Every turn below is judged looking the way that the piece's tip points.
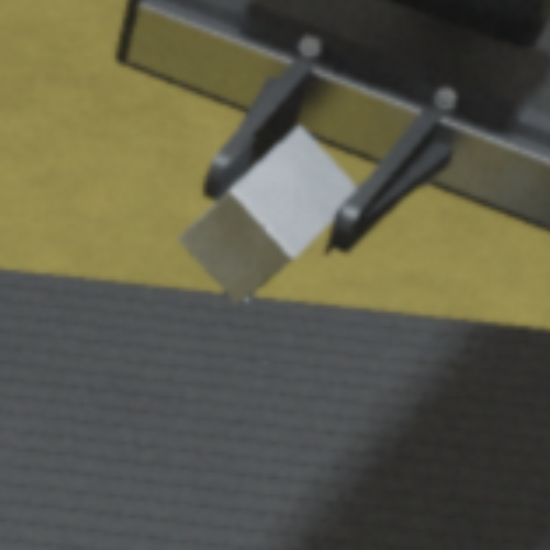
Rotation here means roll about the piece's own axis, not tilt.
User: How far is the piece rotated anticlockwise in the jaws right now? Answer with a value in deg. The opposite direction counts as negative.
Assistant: 28.5
